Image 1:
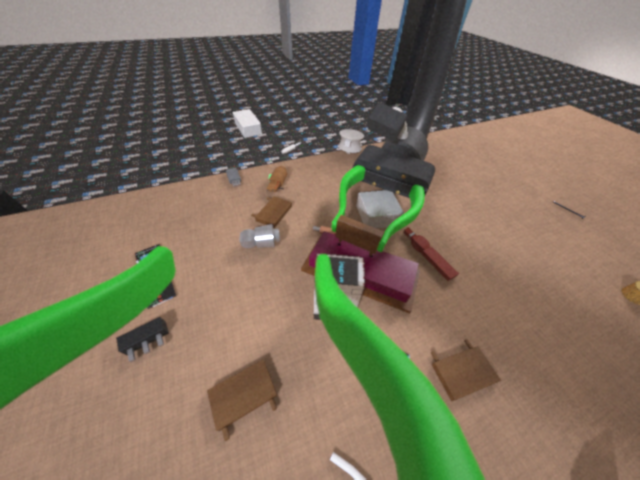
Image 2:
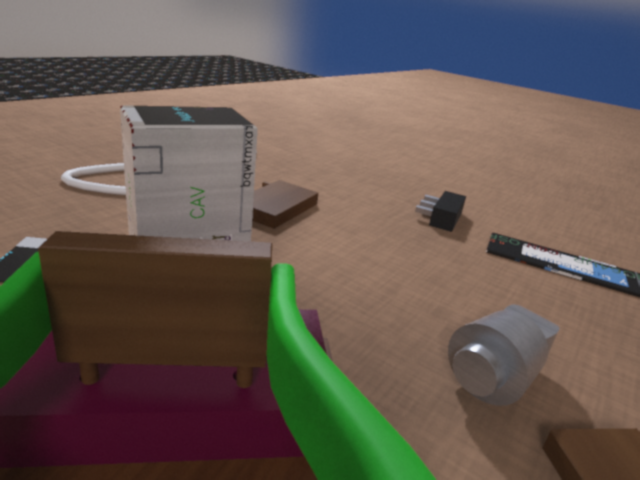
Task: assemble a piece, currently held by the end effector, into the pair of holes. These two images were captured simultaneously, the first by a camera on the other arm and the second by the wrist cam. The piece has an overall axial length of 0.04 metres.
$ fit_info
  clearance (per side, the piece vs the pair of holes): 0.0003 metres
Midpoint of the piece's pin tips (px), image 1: [355, 247]
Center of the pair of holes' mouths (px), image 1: [354, 250]
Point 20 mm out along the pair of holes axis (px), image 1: [357, 239]
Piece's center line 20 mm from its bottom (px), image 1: [357, 237]
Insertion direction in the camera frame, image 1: [-0.04, 0.64, 0.77]
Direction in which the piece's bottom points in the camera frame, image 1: [-0.04, 0.60, 0.80]
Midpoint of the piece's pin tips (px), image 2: [169, 382]
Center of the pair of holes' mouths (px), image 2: [167, 375]
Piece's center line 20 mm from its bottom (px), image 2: [165, 318]
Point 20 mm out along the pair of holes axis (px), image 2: [165, 315]
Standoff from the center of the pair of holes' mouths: 0.7 mm
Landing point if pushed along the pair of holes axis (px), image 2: [169, 384]
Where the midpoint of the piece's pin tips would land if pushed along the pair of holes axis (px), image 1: [355, 248]
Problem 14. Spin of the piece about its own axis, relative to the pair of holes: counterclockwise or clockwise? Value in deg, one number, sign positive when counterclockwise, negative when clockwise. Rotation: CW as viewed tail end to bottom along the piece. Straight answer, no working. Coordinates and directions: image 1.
-3.8
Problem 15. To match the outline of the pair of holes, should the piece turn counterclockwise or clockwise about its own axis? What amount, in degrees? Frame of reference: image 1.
3.8° counterclockwise
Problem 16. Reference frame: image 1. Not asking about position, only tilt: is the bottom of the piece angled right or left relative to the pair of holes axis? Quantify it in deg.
0.7° left
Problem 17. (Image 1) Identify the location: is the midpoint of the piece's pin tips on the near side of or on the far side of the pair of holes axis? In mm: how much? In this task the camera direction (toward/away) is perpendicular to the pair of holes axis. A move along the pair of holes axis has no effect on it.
3.1 mm to the far side
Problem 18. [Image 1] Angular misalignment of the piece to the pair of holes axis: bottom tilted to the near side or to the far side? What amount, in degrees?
2.7° to the far side
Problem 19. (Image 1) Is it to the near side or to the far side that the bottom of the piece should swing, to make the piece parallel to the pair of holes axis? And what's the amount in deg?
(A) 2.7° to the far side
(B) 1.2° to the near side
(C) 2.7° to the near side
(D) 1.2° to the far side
C
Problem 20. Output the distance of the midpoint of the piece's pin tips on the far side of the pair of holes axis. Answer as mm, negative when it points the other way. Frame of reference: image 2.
-3.2
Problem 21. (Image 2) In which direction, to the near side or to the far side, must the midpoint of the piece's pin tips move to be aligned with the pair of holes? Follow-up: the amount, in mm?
3.2 mm to the far side
